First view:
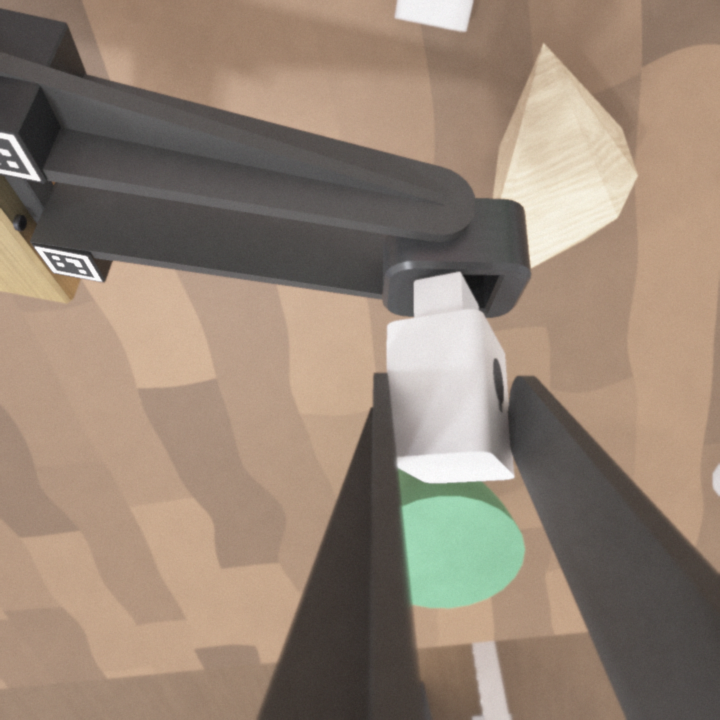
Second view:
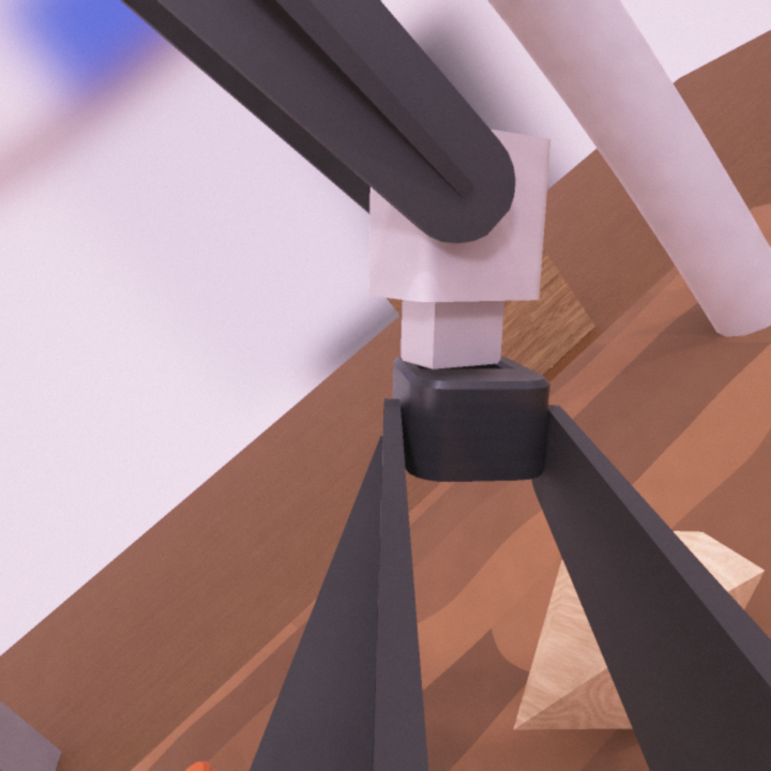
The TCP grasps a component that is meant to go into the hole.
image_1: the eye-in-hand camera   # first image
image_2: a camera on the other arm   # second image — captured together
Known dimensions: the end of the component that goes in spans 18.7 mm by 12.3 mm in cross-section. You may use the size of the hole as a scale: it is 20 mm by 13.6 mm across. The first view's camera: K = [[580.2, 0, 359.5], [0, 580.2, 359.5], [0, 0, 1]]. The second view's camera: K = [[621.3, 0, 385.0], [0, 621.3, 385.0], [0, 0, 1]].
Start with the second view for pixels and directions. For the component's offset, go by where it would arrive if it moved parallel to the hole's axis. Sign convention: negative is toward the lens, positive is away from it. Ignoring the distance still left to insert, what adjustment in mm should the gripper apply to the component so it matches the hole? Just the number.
7
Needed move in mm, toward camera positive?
-7 mm
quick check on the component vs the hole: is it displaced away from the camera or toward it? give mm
toward the camera, 7 mm
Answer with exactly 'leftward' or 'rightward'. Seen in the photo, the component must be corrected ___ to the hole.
rightward
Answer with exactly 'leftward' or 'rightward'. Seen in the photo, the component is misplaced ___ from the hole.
leftward
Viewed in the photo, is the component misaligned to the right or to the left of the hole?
Left
